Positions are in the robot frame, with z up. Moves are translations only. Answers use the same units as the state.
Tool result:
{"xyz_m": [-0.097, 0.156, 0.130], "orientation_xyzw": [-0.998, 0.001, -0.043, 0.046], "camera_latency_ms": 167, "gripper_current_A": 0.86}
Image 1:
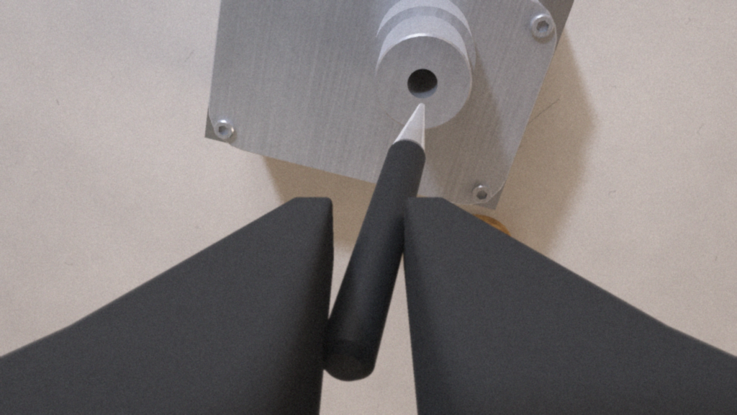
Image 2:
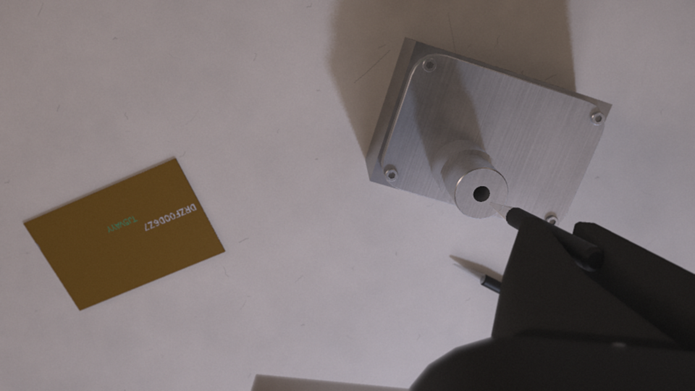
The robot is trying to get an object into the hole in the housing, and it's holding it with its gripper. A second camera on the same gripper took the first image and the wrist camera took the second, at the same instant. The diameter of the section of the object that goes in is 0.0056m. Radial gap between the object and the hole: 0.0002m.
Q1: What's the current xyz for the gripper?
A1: [-0.097, 0.156, 0.130]

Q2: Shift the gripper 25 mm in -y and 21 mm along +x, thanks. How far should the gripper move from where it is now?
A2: [0.021, -0.025, 0.000]
